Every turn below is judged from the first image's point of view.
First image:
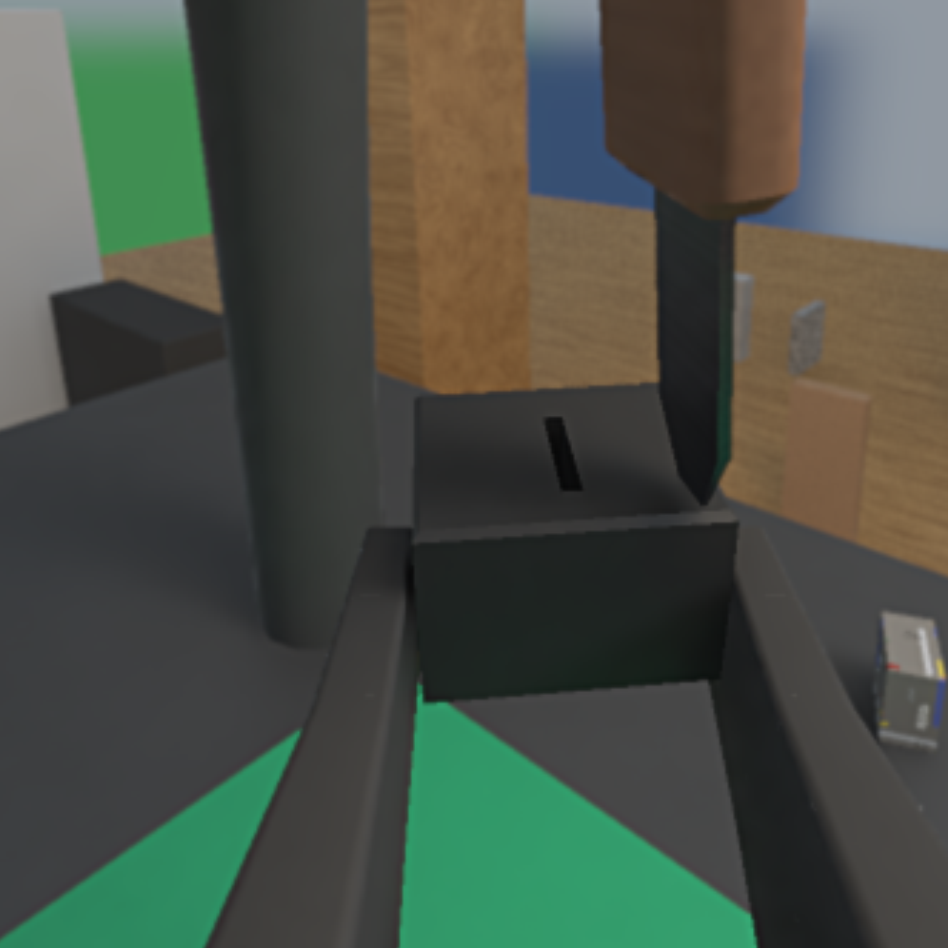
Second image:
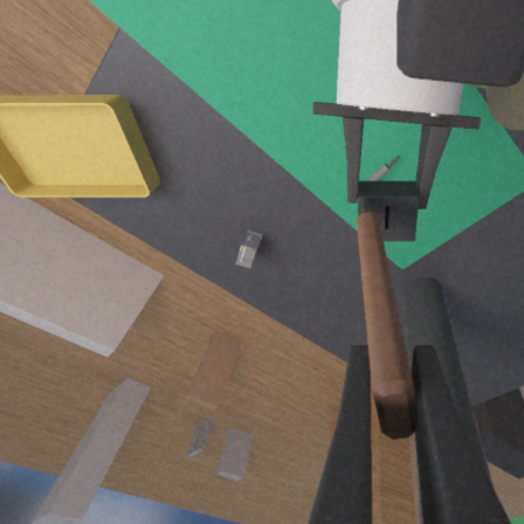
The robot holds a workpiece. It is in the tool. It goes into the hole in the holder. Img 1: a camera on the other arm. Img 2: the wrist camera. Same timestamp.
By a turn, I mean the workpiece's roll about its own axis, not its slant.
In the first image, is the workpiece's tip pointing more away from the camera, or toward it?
Away
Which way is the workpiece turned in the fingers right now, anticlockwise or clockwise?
Anticlockwise
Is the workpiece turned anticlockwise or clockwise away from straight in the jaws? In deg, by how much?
Anticlockwise, 8 degrees
